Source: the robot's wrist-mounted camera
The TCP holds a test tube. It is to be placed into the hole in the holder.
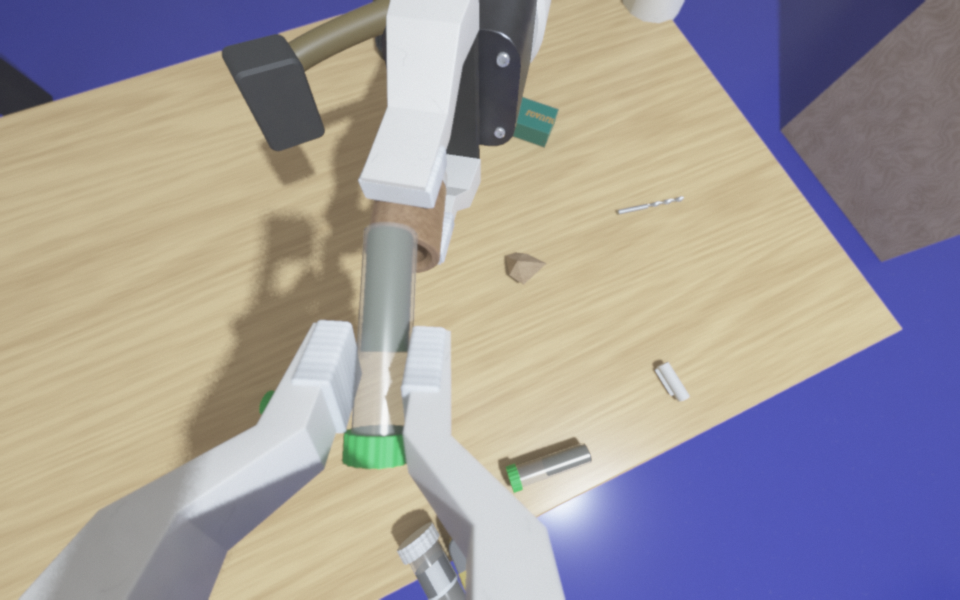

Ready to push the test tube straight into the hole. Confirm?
No. Swing the test tube's rear end 6° left and 15° towards the camera, pivoting on its leading end. Shift the test tube 5 mm right and 17 mm away from the camera. Then push it straight in.
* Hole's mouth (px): (402, 255)
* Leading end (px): (391, 230)
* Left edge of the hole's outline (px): (377, 251)
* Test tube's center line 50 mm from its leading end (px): (382, 405)
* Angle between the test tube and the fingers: 38°
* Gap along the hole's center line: 2 mm
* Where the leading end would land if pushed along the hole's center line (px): (392, 224)
